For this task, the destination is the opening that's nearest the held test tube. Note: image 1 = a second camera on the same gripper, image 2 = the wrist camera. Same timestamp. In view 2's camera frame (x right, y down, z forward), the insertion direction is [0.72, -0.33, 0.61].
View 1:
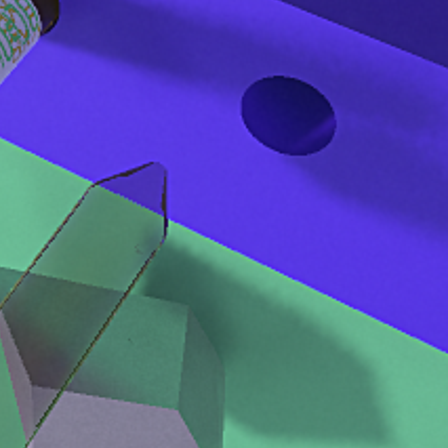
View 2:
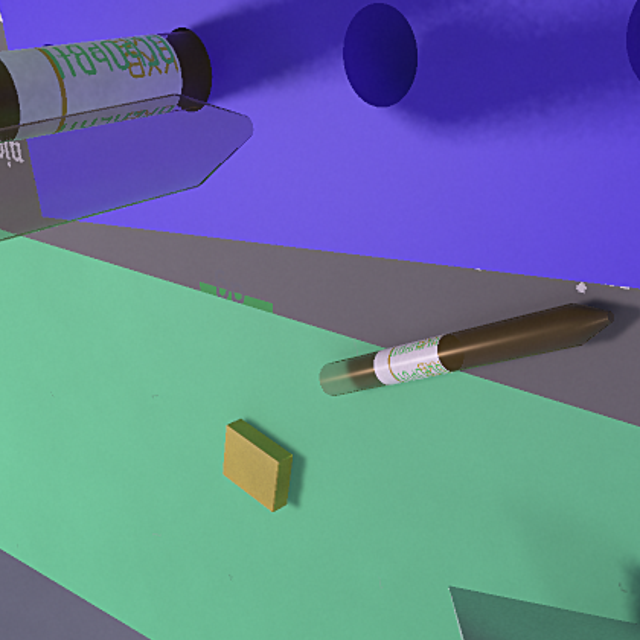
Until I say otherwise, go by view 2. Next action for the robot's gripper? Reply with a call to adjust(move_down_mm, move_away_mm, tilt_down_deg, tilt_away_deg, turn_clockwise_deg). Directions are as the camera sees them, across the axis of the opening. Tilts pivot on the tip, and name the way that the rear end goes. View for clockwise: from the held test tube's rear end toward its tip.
adjust(-4.4, -9.7, -1, -2, 0)

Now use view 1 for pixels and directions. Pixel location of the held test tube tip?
(157, 170)

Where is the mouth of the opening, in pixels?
(287, 116)

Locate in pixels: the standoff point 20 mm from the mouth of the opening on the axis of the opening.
(226, 226)

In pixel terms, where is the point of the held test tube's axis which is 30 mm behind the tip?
(25, 355)

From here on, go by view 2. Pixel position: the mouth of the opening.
(379, 56)

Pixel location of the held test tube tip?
(246, 126)

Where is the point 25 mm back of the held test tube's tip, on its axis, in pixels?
(30, 178)

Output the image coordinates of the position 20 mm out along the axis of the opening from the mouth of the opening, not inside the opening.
(230, 80)

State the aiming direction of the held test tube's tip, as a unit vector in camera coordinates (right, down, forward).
[0.73, -0.35, 0.58]

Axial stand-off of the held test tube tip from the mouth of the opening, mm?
10.9 mm

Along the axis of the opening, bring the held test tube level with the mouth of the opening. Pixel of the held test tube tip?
(319, 111)

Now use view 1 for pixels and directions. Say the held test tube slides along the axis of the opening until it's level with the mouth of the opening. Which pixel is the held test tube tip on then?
(192, 116)
